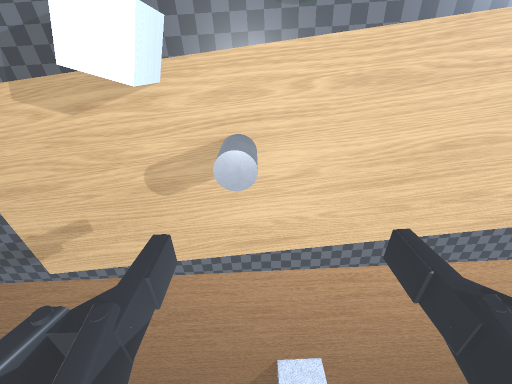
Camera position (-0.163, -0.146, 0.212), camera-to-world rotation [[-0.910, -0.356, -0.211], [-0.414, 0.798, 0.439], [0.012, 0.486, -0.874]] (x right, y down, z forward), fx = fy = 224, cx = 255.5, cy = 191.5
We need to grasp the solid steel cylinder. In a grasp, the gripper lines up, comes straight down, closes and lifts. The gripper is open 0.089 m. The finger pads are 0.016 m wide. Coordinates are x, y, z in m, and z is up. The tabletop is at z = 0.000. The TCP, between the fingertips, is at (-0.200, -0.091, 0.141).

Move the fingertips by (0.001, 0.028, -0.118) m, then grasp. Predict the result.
It slips out as the fingers close.
